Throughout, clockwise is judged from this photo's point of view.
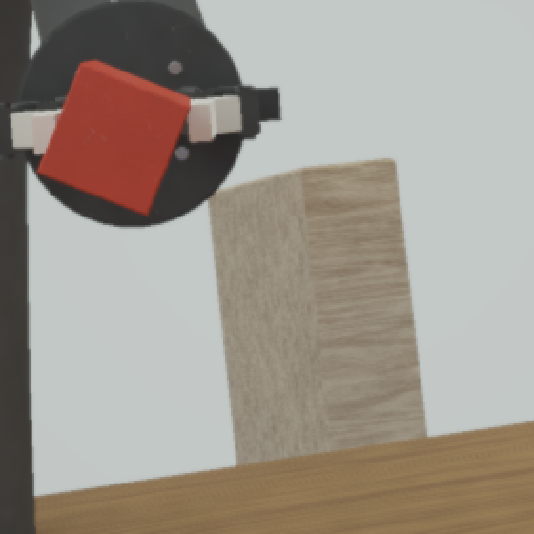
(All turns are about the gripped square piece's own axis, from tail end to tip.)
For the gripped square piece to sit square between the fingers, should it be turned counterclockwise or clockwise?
counterclockwise

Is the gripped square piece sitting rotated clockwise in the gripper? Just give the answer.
yes
